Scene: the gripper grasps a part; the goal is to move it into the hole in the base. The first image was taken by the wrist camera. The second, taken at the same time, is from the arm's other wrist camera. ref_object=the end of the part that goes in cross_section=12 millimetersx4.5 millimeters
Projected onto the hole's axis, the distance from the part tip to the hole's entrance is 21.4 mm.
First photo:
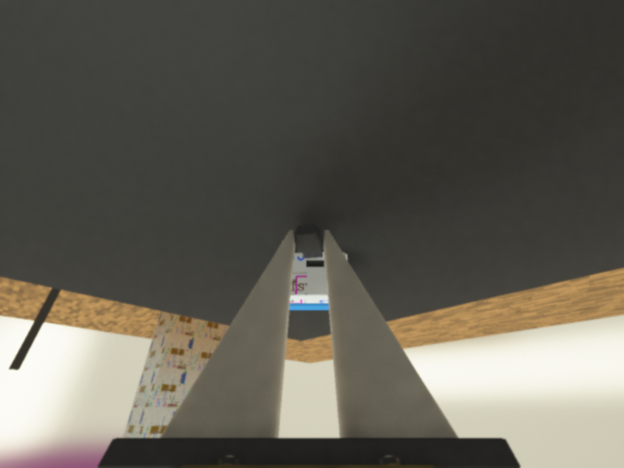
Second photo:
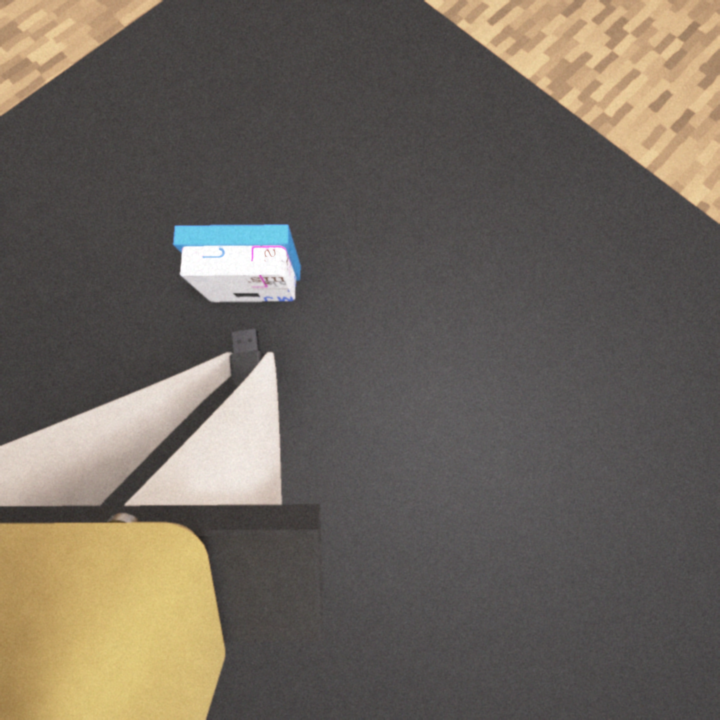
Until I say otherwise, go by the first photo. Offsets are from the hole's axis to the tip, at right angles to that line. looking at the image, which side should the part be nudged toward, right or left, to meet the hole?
right
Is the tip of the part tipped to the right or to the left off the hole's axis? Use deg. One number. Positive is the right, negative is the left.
7.8
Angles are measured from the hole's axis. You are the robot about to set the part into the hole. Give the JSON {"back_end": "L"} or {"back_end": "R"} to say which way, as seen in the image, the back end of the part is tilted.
{"back_end": "L"}
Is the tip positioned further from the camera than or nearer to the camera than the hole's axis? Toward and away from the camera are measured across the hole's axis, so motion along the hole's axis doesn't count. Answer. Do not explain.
nearer
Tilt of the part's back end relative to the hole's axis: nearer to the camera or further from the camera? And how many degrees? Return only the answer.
0.4° nearer
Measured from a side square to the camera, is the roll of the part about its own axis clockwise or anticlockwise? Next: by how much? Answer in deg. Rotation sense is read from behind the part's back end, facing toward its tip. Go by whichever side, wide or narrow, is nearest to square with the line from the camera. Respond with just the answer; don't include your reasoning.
13.4° clockwise
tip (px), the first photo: (313, 255)
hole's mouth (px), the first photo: (315, 263)
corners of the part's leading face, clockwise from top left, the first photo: (304, 252), (322, 251), (322, 257), (304, 258)
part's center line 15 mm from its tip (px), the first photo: (309, 243)
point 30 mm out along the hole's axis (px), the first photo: (315, 241)
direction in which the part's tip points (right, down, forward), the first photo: [0.15, 0.54, 0.83]
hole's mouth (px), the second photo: (246, 294)
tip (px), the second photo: (244, 331)
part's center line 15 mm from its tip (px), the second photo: (247, 359)
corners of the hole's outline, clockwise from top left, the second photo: (233, 293), (257, 293), (259, 296), (236, 296)
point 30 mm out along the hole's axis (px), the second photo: (244, 349)
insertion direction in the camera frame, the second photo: [-0.02, -0.99, 0.17]
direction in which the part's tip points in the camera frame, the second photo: [-0.15, -0.97, 0.17]
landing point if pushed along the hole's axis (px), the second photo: (246, 291)
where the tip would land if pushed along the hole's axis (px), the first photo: (313, 269)
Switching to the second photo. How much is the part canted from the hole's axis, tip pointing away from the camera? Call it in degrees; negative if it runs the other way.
2.7
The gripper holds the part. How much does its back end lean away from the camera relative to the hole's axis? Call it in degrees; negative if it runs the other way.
-2.7
